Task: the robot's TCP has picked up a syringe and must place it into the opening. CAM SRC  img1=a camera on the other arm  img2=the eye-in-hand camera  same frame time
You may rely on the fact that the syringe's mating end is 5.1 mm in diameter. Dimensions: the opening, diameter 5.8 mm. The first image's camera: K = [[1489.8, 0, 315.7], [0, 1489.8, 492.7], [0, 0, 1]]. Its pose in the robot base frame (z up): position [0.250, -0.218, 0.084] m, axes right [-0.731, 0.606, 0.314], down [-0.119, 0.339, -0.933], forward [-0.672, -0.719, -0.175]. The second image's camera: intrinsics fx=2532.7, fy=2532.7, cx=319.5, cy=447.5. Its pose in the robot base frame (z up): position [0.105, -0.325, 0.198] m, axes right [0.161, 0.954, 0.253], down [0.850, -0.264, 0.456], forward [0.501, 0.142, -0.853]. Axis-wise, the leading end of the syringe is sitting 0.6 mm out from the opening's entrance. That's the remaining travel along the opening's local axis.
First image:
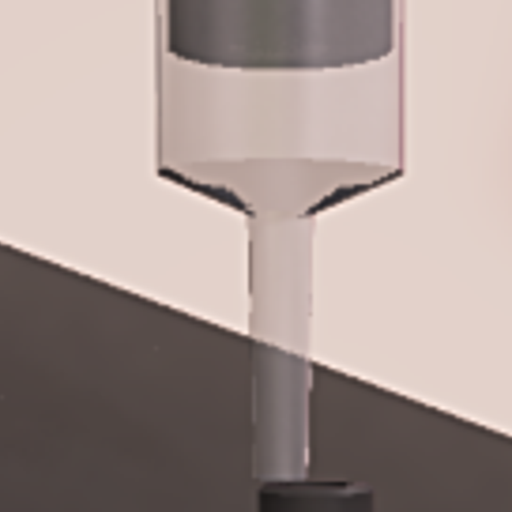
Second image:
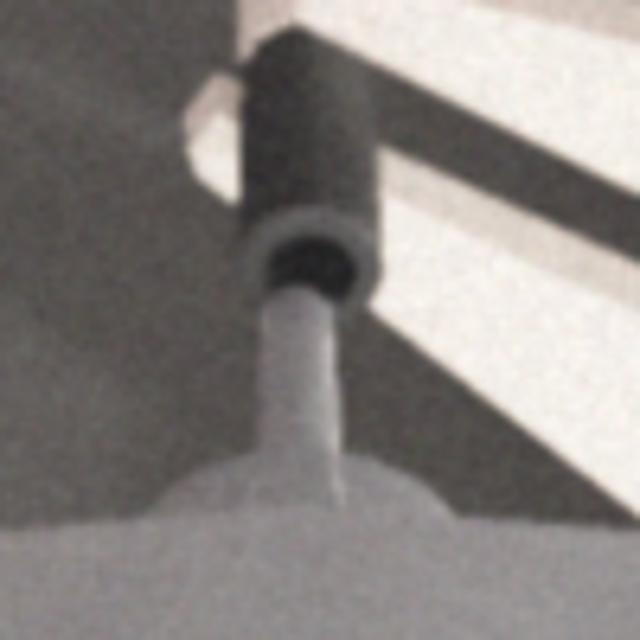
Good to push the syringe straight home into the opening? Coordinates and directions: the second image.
Not yet. Shift the syringe 1 mm to the right and 3 mm toward the viewer. Then push it straight in.
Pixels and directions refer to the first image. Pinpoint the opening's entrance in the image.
[316, 484]
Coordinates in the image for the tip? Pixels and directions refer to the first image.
[281, 477]
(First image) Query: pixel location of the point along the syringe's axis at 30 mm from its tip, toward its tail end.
[280, 81]
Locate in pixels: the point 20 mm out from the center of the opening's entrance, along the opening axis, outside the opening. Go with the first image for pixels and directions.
[316, 224]
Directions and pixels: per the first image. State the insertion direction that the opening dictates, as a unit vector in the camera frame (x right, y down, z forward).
[0.00, 1.00, 0.09]
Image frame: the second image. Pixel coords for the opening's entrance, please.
[310, 273]
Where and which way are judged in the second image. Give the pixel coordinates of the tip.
[296, 314]
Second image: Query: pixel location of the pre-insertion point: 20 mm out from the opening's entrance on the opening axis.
[313, 497]
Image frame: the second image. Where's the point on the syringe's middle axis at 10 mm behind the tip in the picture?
[297, 422]
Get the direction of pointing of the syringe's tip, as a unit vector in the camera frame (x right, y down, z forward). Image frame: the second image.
[-0.01, -0.66, 0.75]
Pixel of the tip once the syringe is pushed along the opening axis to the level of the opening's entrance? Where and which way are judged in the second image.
[296, 308]
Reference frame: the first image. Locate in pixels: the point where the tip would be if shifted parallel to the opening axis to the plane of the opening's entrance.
[281, 485]
